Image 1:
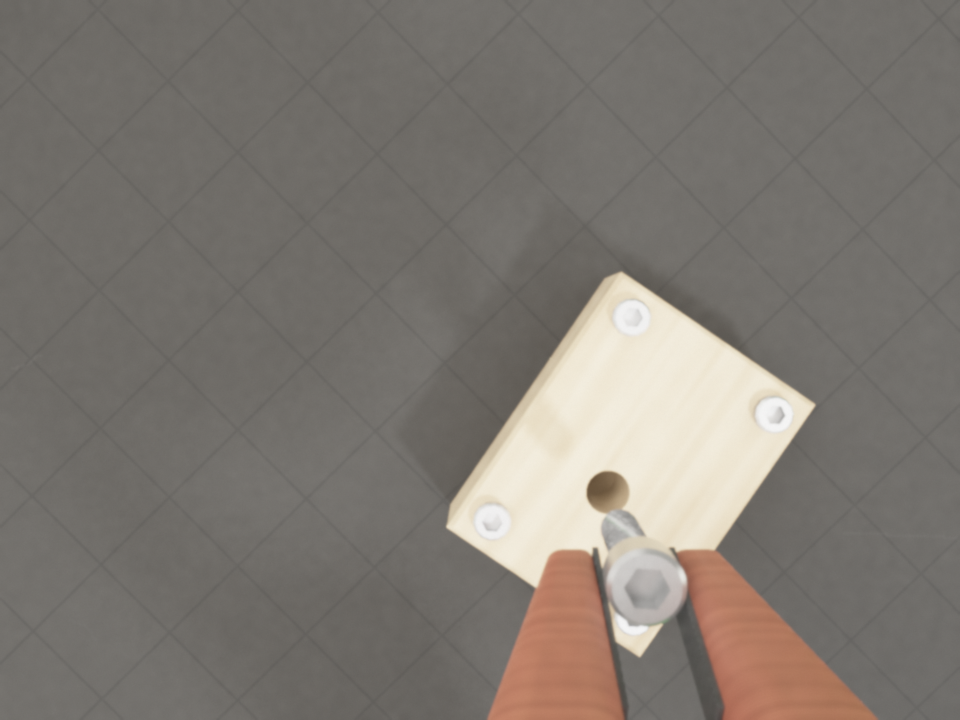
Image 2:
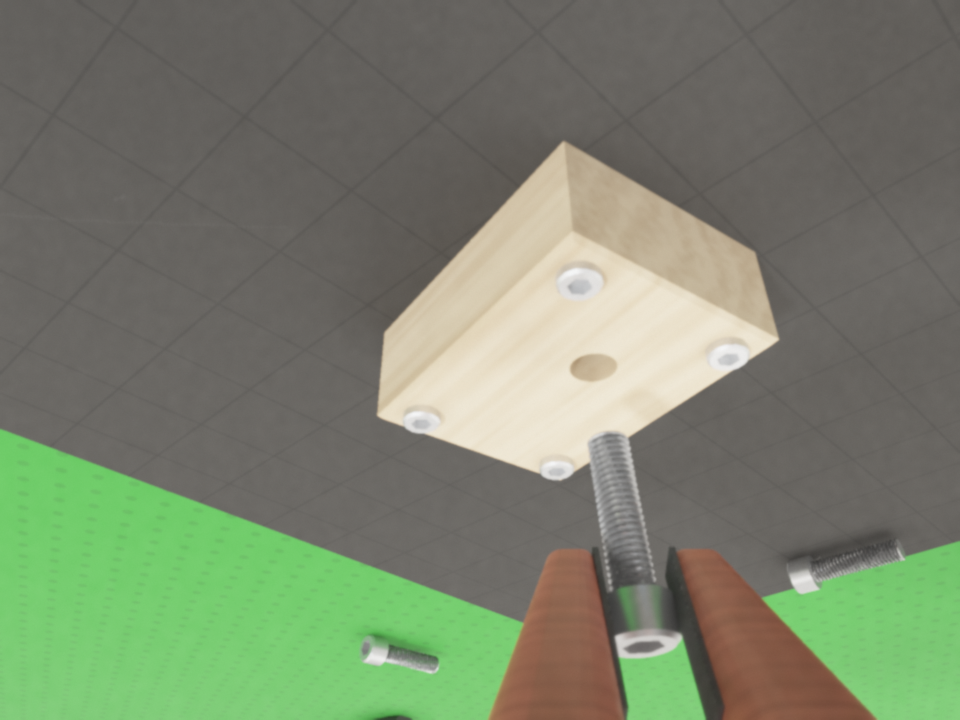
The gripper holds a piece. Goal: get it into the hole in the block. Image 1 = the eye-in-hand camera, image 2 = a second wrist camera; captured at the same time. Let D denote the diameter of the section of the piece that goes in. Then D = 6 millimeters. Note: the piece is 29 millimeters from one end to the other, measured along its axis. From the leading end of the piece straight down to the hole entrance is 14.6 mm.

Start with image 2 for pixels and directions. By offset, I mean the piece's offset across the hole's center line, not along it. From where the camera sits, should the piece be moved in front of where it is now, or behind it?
behind
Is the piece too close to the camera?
Yes.
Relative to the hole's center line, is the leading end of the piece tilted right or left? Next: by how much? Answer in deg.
3° left
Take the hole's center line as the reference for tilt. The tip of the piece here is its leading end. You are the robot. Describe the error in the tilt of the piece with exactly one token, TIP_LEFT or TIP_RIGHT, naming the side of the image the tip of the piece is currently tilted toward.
TIP_LEFT
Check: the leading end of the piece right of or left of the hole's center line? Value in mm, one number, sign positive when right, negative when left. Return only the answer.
+0.9
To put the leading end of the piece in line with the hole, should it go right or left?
Left
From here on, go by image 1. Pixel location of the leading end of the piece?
[619, 527]
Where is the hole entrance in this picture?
[607, 492]
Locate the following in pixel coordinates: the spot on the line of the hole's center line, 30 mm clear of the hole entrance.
[642, 537]
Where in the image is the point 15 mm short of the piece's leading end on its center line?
[631, 555]
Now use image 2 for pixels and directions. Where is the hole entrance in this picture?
[593, 367]
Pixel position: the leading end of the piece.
[607, 440]
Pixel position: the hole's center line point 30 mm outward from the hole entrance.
[611, 549]
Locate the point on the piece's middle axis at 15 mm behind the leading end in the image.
[624, 538]
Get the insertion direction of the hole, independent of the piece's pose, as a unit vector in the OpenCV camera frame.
[0.00, -0.80, 0.60]
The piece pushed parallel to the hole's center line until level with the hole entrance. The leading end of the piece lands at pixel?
[598, 358]
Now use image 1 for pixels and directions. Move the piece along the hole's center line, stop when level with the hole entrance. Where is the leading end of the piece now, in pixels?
[604, 506]
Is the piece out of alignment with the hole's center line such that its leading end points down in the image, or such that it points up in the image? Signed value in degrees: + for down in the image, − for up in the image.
0
